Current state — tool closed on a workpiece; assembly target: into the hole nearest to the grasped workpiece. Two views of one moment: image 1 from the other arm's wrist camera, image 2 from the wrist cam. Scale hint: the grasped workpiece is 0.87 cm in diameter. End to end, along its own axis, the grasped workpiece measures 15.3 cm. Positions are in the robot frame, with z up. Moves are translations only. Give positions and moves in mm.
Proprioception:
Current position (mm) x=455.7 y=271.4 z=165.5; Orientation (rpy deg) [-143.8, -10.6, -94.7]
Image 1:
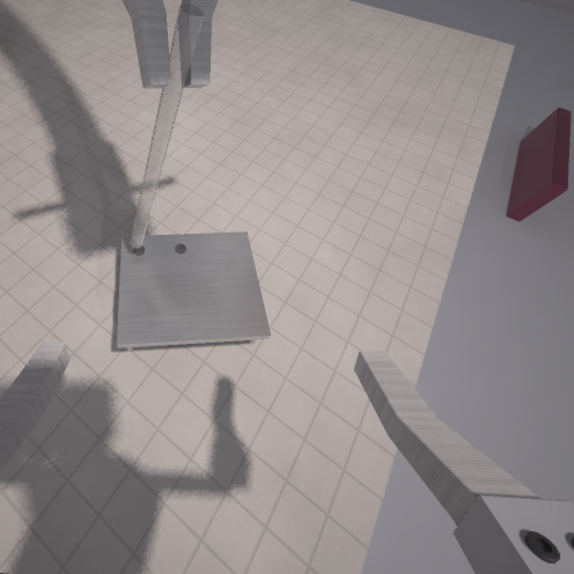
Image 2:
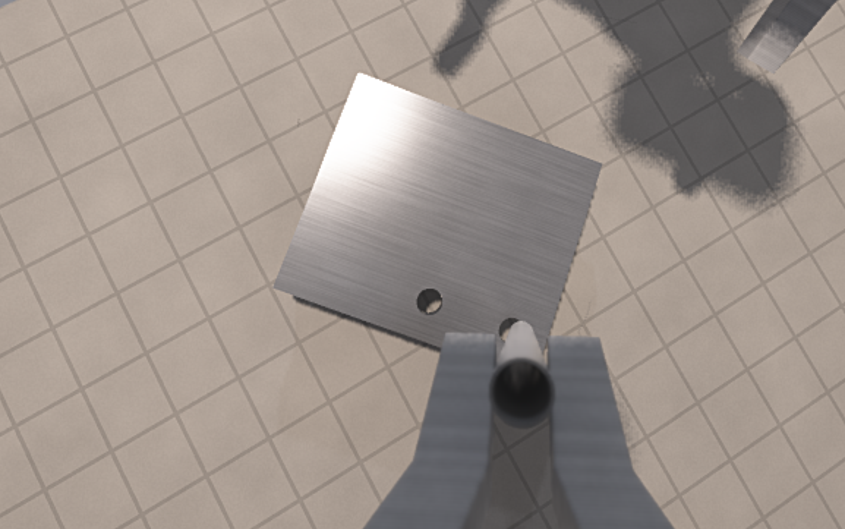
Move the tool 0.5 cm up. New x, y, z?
x=455.7 y=271.4 z=170.5
